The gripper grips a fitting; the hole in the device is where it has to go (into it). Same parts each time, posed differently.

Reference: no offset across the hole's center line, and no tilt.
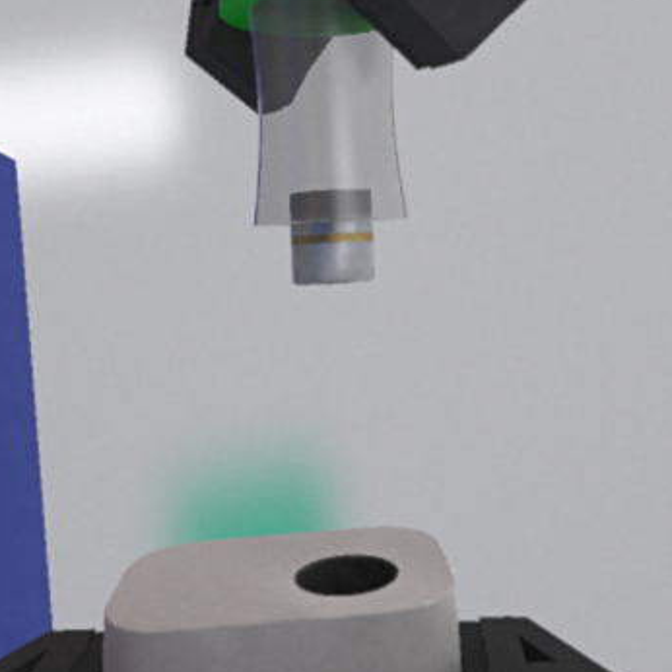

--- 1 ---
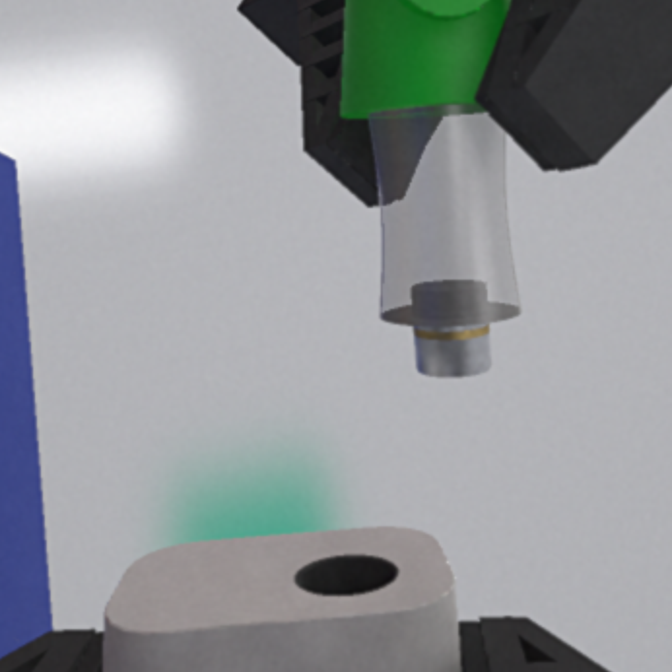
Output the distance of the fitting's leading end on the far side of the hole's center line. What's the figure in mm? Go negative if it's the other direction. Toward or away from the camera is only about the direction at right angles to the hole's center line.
10
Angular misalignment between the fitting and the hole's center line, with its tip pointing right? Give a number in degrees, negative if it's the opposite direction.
0
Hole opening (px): (346, 574)
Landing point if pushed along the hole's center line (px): (465, 532)

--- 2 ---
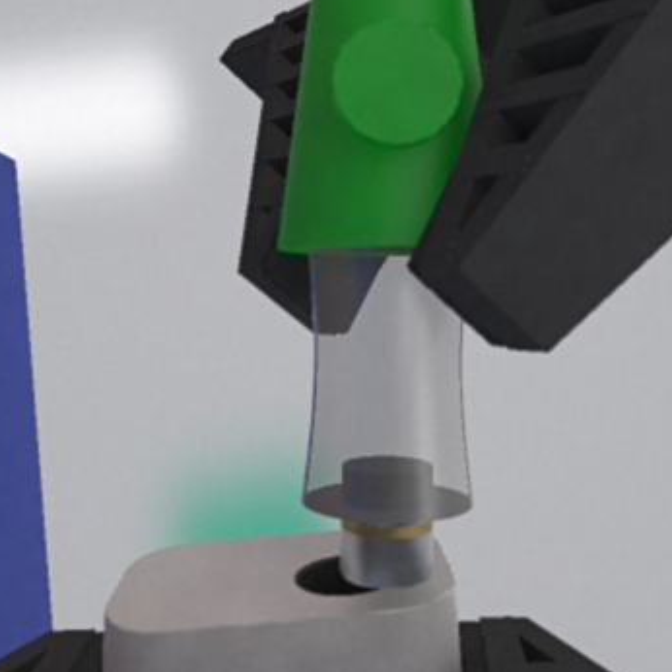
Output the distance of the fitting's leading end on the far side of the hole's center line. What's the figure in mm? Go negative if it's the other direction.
-4
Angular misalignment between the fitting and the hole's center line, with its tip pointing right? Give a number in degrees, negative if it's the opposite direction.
-4
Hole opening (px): (346, 574)
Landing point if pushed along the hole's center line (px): (387, 589)

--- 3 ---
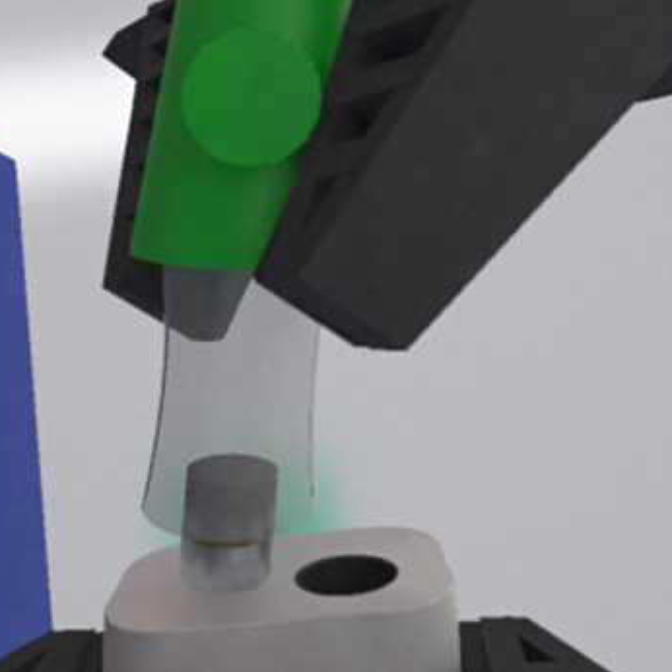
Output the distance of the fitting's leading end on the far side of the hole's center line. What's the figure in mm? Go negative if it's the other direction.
-2
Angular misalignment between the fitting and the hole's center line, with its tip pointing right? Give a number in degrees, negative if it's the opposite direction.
-6
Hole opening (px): (346, 574)
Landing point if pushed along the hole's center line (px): (225, 593)

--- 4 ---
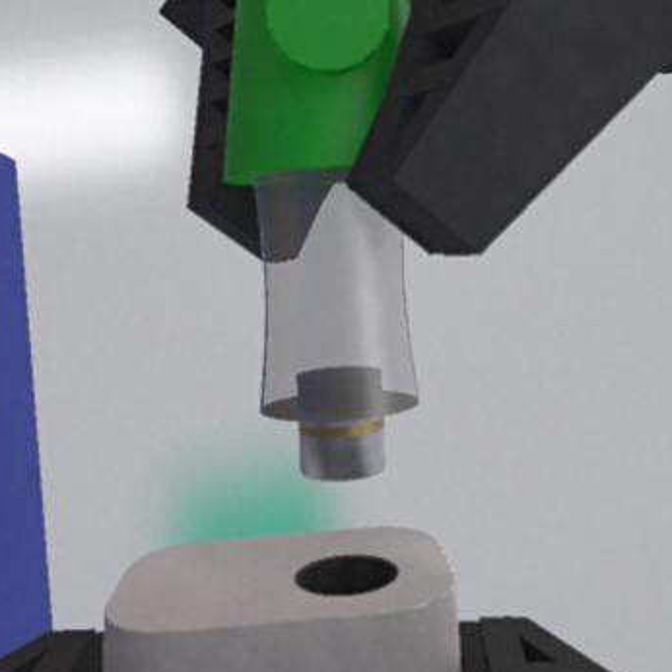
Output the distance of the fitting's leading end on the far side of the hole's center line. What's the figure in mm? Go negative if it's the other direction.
0
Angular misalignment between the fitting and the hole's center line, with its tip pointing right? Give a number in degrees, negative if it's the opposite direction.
0
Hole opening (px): (346, 574)
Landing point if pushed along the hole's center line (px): (347, 573)

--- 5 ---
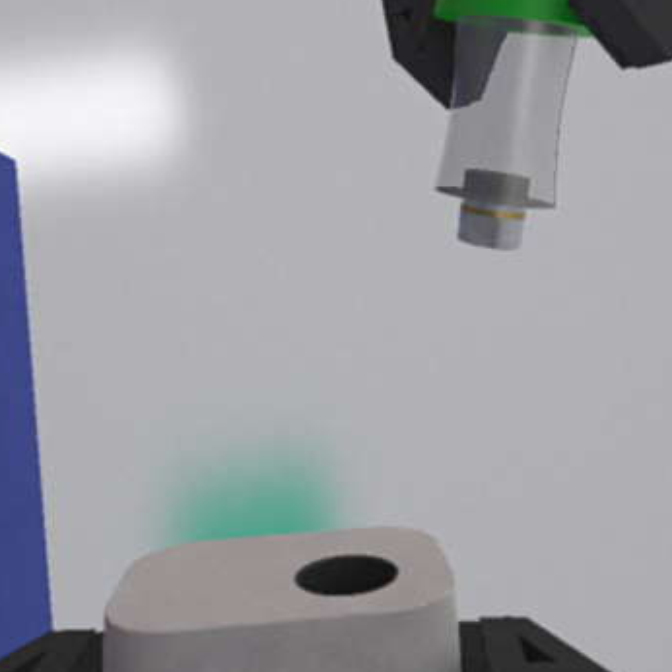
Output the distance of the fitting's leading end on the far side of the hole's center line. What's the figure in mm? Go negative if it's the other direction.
24
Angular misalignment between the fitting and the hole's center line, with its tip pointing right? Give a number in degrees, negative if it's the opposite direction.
-11
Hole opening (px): (346, 574)
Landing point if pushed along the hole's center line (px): (507, 491)

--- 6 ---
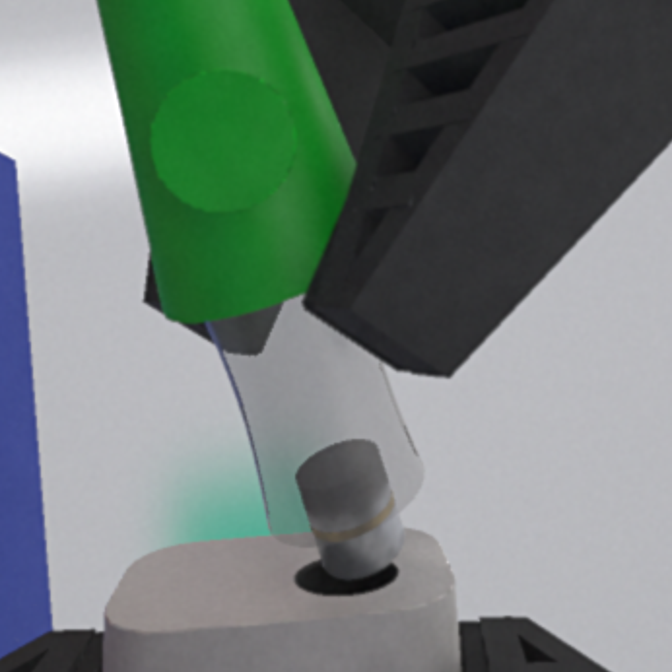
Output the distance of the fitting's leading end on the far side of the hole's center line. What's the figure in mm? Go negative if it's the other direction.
1
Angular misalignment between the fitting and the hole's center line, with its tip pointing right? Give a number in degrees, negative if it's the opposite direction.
15
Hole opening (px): (346, 574)
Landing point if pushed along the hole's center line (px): (365, 566)

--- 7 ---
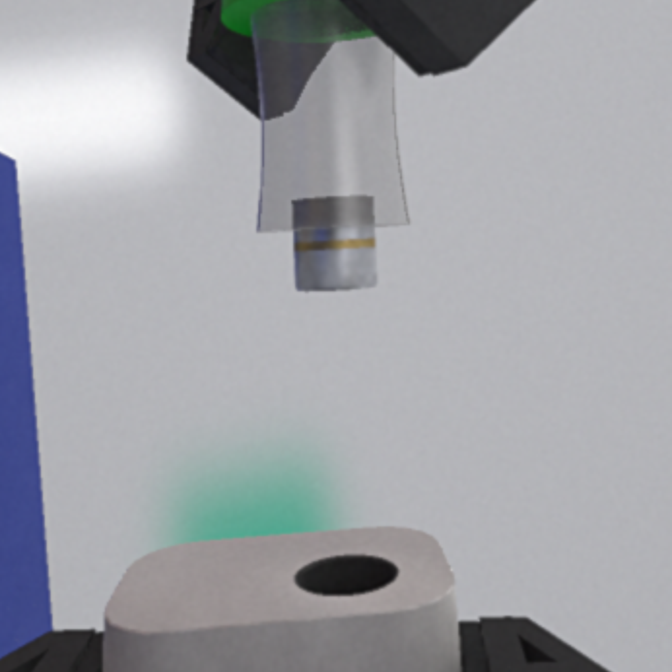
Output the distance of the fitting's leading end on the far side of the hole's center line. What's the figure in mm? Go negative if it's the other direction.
0
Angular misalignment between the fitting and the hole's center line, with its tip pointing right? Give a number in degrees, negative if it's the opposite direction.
0
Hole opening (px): (346, 574)
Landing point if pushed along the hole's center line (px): (349, 573)
